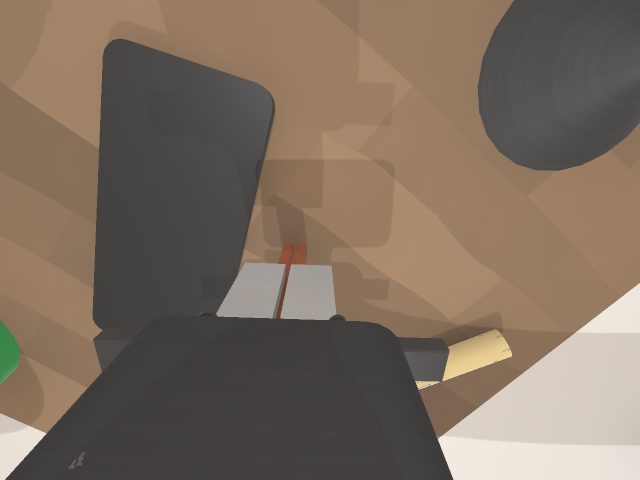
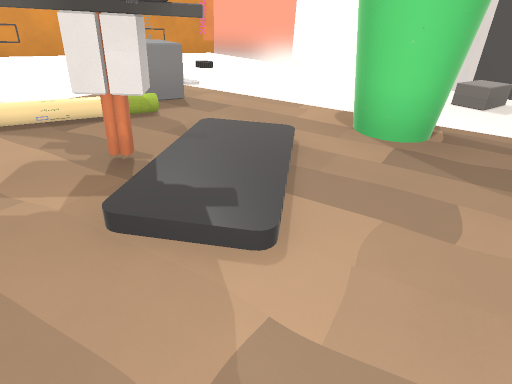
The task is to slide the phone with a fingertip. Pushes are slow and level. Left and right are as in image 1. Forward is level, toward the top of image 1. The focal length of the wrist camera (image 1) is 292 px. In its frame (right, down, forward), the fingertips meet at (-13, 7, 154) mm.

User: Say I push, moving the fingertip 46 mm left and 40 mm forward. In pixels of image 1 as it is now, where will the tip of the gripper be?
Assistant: (197, 176)

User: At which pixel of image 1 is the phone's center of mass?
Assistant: (175, 223)

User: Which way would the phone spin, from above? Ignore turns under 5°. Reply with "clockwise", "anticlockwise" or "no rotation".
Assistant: anticlockwise

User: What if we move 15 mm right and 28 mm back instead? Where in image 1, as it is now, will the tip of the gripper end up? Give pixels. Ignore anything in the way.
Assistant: (323, 299)
